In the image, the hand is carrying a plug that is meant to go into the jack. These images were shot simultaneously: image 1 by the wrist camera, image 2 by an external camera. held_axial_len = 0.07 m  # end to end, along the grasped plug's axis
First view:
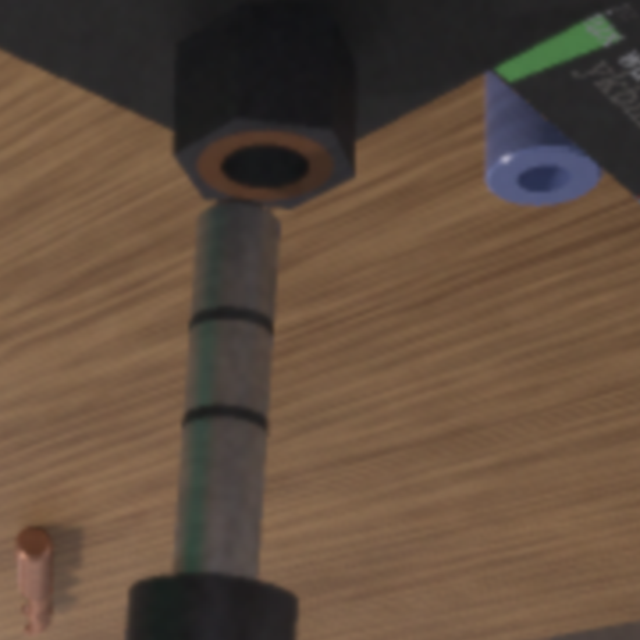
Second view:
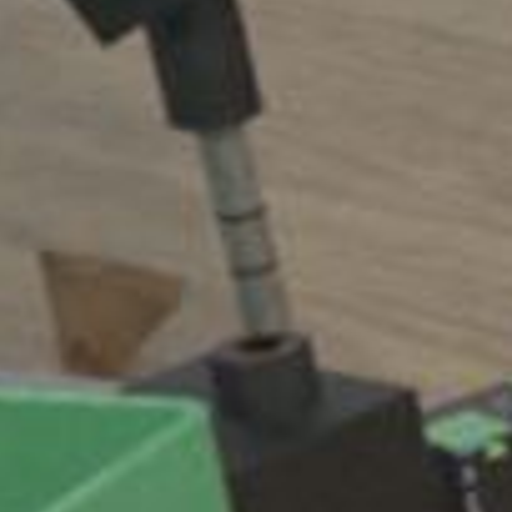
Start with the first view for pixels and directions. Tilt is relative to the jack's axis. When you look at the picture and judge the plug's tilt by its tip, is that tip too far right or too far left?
The tip is too far right.

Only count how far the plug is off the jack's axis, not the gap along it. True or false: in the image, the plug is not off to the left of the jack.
False

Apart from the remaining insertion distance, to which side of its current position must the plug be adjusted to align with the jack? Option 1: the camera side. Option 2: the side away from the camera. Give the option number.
1

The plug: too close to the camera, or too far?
Too far

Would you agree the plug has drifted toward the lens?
No
